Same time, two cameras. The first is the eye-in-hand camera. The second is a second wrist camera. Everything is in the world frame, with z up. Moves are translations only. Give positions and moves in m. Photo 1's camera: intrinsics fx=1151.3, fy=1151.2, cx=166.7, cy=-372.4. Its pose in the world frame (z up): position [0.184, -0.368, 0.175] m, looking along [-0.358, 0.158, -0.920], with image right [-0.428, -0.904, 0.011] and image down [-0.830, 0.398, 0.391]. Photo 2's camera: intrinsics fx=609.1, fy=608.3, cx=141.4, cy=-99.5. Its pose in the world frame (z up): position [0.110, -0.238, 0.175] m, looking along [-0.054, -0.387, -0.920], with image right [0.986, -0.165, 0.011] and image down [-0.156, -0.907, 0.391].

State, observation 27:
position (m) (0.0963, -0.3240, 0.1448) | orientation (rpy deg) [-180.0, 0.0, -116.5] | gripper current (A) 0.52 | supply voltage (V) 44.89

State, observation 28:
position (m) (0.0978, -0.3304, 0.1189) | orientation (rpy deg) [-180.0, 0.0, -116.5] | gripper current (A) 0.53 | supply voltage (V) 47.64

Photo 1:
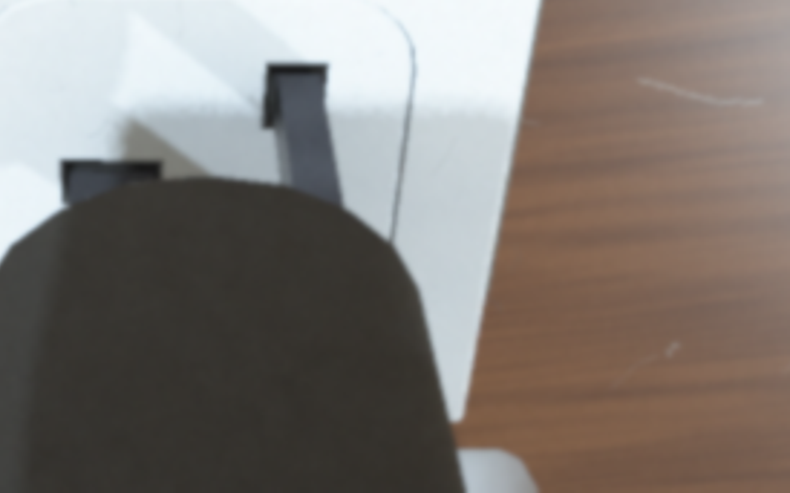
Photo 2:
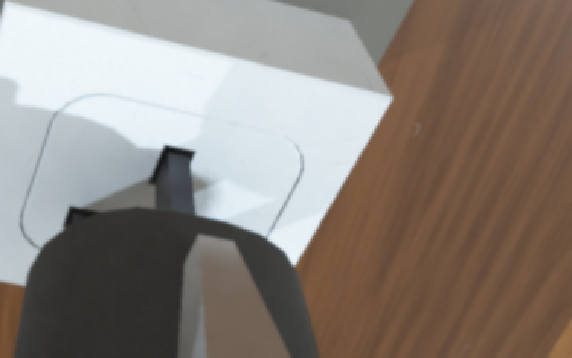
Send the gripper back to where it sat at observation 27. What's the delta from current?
(-0.0015, 0.0064, 0.0259)
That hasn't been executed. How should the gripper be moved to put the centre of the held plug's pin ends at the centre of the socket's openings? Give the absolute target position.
(0.0978, -0.3303, 0.1187)
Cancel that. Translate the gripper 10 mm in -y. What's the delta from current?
(0.0000, -0.0100, 0.0000)
